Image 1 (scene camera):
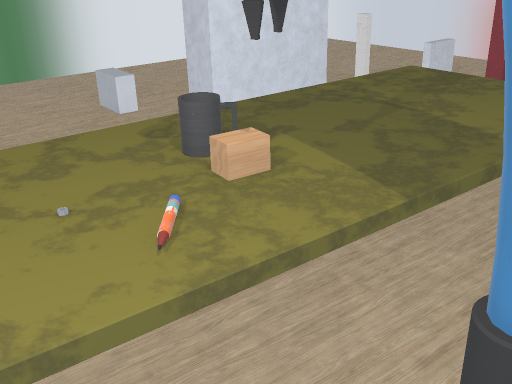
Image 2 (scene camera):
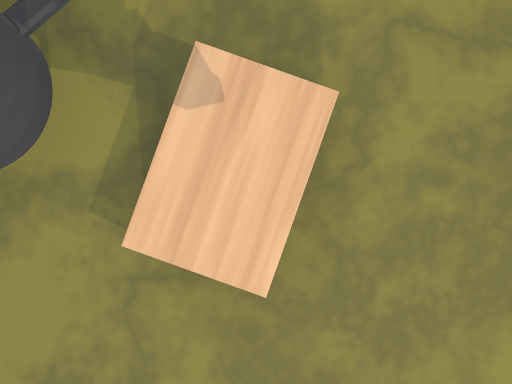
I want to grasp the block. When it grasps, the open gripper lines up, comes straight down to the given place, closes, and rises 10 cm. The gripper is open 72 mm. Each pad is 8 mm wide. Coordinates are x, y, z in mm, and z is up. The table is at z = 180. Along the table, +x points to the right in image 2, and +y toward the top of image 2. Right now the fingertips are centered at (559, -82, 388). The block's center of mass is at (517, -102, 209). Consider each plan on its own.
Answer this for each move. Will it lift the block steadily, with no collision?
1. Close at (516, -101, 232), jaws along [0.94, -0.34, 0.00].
Yes.
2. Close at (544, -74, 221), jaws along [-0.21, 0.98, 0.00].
No.
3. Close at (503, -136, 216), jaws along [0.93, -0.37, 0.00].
Yes.
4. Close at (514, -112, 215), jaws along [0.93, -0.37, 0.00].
Yes.
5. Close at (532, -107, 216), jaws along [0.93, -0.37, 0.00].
No.
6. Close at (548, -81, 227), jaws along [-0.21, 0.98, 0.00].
No.
